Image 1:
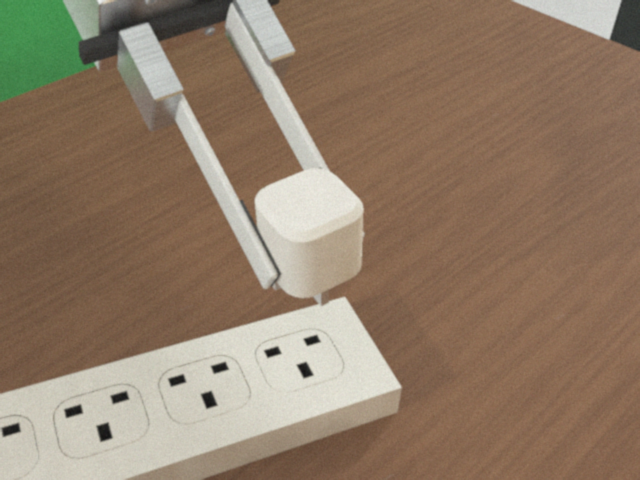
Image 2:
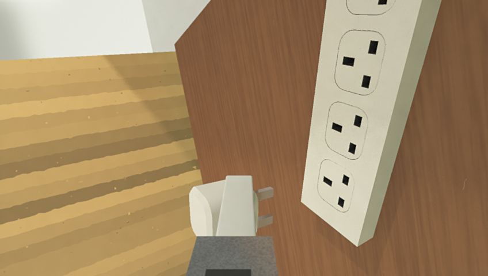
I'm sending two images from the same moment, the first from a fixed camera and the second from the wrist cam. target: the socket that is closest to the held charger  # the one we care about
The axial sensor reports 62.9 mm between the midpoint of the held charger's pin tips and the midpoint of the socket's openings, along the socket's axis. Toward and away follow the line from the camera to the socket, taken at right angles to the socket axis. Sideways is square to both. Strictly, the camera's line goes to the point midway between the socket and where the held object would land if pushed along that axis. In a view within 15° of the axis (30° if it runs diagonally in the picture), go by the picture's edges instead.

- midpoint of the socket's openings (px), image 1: (299, 359)
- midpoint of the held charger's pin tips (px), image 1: (311, 288)
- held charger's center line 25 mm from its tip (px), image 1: (310, 249)
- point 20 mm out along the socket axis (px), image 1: (300, 333)
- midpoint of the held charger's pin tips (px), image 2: (264, 199)
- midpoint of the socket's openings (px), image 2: (334, 185)
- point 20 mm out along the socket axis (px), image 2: (317, 192)
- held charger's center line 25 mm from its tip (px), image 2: (236, 207)
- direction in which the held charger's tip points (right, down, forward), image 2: [0.87, -0.13, 0.48]
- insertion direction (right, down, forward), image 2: [0.86, -0.21, 0.47]
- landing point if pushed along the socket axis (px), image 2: (323, 177)
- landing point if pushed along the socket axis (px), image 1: (306, 378)
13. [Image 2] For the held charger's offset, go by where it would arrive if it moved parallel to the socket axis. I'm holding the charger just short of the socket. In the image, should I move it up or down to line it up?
down
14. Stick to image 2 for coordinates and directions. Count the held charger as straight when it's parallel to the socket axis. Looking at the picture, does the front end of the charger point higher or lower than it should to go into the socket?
lower
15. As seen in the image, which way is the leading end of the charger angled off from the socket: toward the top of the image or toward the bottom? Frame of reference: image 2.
bottom
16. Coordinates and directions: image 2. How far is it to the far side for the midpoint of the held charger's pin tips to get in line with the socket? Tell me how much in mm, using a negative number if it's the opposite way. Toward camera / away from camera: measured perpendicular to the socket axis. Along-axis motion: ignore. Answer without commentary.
-8.0
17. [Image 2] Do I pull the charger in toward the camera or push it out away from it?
Pull it in toward the camera, 8.0 mm.
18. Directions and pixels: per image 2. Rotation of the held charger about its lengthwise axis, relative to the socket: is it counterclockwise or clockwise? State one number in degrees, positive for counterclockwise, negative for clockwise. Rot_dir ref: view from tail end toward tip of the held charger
9
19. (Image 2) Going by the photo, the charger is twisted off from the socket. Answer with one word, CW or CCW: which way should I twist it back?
CW
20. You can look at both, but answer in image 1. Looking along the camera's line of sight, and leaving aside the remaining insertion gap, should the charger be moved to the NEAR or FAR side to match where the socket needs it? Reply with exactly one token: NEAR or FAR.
FAR
